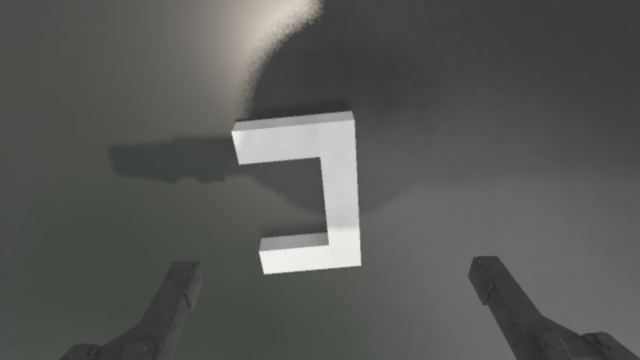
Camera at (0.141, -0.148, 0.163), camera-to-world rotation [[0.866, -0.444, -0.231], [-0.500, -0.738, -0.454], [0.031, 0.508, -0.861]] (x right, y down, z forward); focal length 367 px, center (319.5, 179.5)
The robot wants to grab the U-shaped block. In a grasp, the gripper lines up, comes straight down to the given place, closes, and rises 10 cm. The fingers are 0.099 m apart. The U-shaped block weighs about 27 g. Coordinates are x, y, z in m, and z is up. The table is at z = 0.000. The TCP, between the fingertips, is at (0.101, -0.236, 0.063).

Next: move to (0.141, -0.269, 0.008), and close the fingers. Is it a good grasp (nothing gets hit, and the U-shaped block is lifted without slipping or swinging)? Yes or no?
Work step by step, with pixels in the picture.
Open fingertips: (332, 202) and (523, 199)
Their height above the table: 0.008 m
Way in: a finger hits the U-shaped block at (331, 212).
Answer: No
